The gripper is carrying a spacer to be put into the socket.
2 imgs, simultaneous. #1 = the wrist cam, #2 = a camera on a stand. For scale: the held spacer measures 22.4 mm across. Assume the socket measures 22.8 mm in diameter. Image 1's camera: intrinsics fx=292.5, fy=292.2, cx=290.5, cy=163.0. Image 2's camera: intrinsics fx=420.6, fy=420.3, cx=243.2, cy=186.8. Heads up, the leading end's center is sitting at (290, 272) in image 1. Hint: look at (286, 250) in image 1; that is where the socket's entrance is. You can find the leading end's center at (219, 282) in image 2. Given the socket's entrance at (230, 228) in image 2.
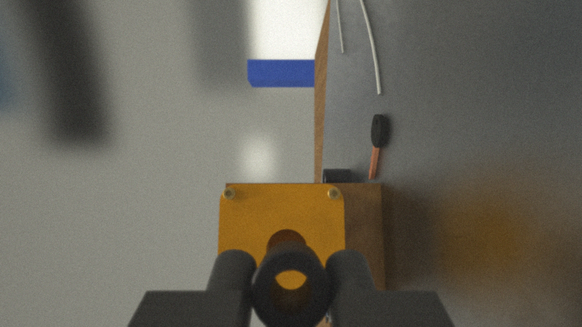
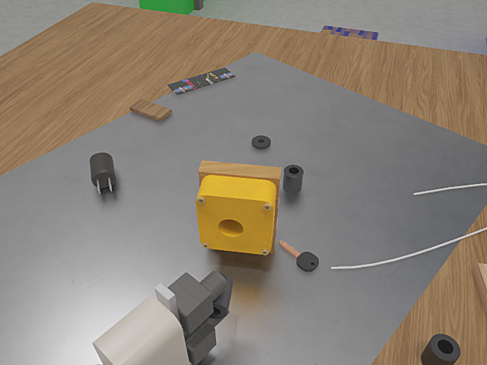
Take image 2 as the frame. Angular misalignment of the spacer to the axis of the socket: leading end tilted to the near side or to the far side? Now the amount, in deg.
0°
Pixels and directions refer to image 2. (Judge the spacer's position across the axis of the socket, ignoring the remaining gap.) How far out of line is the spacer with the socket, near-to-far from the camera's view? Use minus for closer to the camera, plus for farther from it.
+2.3 mm
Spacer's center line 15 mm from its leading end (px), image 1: (290, 282)
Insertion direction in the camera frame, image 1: [0.00, 0.15, 0.99]
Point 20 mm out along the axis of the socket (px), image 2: (226, 246)
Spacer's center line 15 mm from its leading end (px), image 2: (215, 298)
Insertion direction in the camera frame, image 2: [0.14, -0.67, 0.73]
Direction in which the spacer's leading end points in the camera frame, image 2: [0.14, -0.67, 0.73]
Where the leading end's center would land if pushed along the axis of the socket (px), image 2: (230, 230)
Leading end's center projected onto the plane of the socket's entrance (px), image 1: (290, 250)
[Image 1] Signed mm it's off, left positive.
-2.3 mm
